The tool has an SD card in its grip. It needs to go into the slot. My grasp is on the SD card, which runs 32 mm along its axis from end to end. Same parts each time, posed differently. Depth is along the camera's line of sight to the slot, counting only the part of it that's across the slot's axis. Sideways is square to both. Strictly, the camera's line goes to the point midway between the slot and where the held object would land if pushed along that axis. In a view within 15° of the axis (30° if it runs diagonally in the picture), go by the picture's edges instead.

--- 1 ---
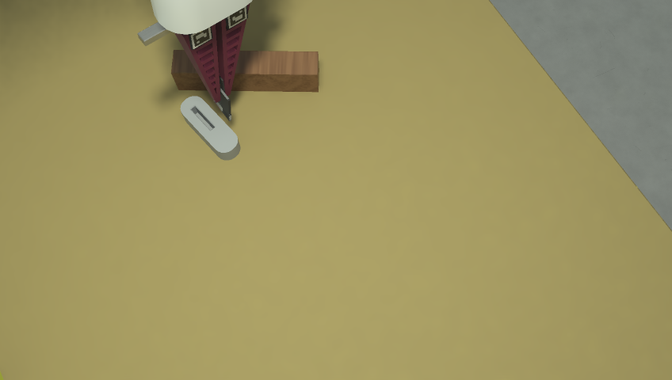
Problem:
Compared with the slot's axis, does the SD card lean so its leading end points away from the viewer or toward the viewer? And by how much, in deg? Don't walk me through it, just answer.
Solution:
2° toward
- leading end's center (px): x=222, y=110

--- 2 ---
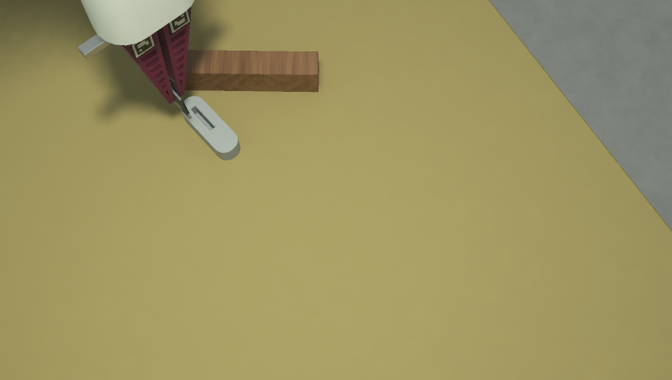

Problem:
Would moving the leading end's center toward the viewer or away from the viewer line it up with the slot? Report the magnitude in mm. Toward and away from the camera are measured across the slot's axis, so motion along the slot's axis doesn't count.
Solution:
12 mm toward
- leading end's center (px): x=181, y=108

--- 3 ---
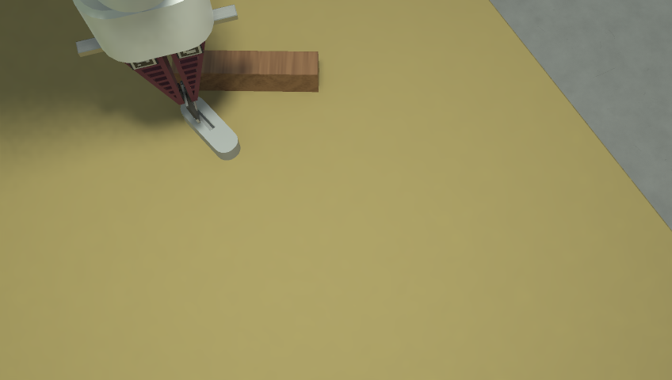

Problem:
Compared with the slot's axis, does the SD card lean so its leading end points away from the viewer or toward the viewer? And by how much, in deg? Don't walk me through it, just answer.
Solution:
1° away

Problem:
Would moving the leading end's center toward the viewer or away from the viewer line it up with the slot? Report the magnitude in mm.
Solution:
1 mm away
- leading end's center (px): x=196, y=110

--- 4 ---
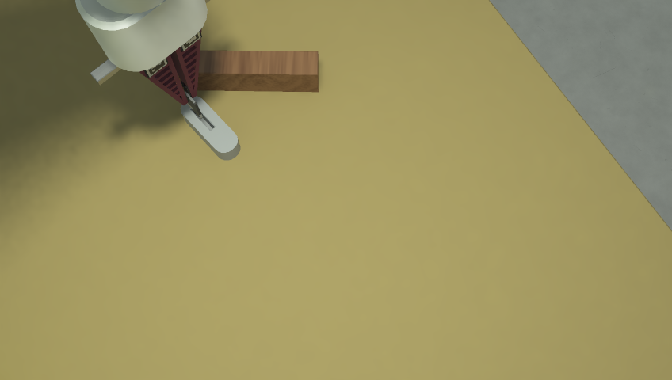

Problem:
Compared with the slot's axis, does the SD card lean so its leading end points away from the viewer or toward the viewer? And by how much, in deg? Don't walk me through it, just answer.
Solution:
5° away

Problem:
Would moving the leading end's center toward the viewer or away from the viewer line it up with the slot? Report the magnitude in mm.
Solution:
8 mm toward
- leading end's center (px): x=192, y=108

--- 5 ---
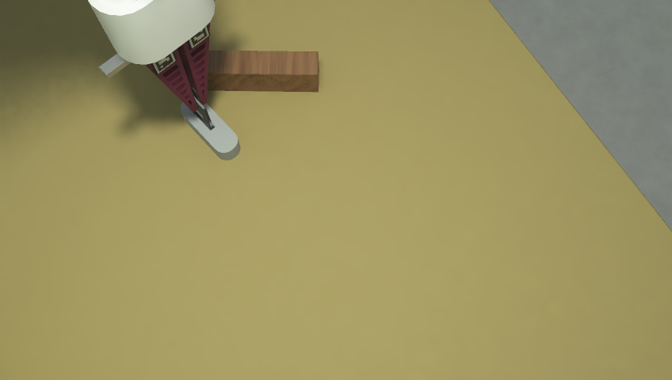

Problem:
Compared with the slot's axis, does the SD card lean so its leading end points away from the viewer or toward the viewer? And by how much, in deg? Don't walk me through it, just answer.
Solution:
0°

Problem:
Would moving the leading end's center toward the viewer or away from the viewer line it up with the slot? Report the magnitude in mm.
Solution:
1 mm away
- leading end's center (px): x=203, y=117

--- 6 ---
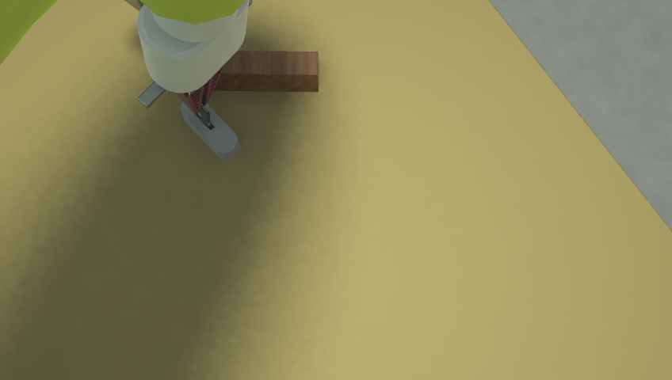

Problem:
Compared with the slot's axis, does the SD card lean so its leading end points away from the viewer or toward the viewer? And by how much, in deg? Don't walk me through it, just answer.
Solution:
11° away

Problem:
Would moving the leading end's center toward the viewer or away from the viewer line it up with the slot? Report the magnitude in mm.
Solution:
2 mm toward
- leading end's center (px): x=200, y=114

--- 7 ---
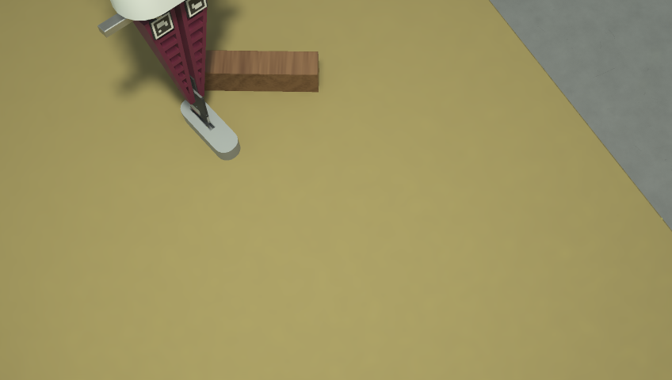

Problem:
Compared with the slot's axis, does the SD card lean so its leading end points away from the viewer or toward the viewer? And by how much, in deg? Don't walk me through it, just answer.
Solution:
11° toward

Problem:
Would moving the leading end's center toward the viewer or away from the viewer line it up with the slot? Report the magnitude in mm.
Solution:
2 mm toward
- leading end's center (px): x=200, y=114

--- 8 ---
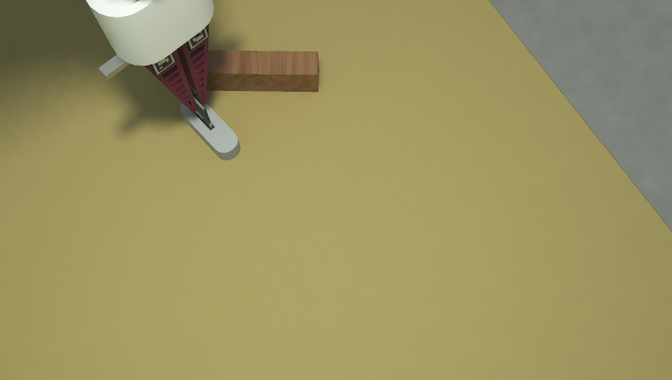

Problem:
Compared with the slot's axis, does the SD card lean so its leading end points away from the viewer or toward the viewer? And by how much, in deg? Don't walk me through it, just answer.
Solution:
0°

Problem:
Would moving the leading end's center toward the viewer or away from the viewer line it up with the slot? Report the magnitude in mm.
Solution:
0 mm
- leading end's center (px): x=202, y=117
